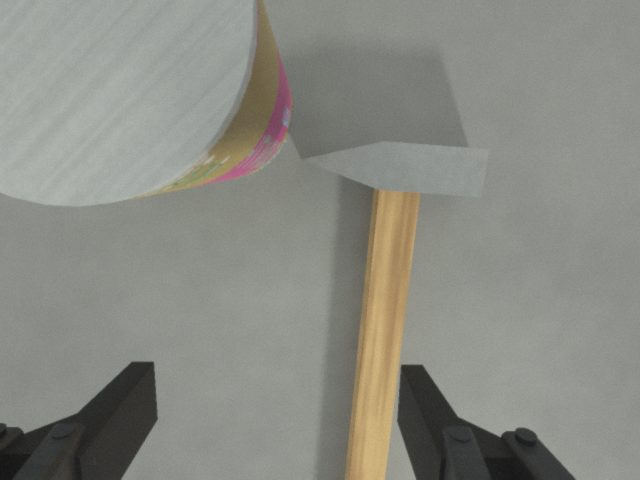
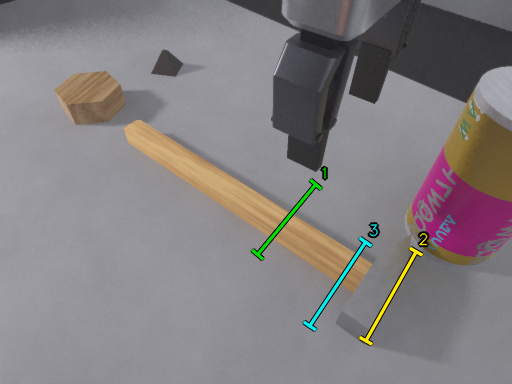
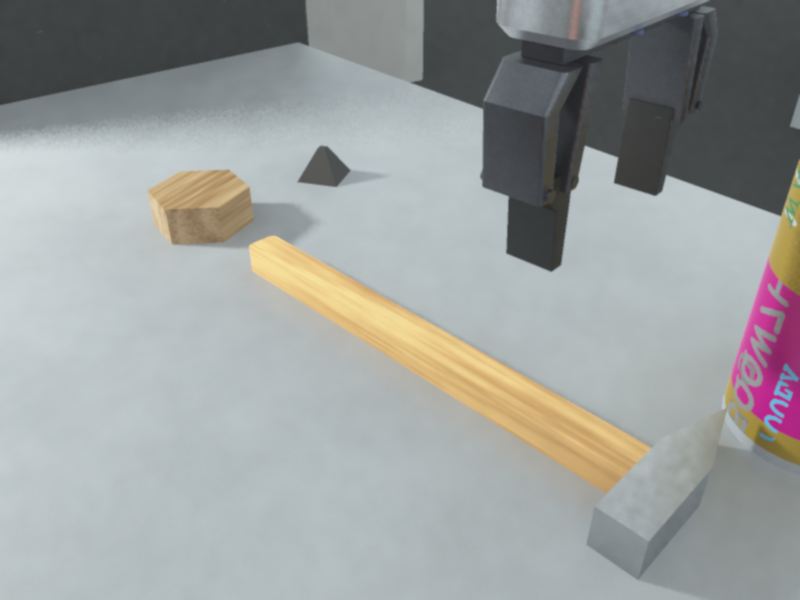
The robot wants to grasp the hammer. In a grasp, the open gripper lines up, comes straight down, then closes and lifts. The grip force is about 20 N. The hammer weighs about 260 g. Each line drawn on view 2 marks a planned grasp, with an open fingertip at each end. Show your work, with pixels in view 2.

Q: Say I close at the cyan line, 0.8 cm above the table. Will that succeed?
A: Open fingertips: [309, 325] and [365, 242]
Way in: clear.
The fingers overlap it by 0.8 cm from their tips.
Width at the pads: 1.8 cm
Once gripped, the pads press on it head-on.
Weight: about 260 g
Center of mass: [347, 270], 0.2 cm horizontally from the middle of where it's gripped
The pads can hold that.
Answer: Yes
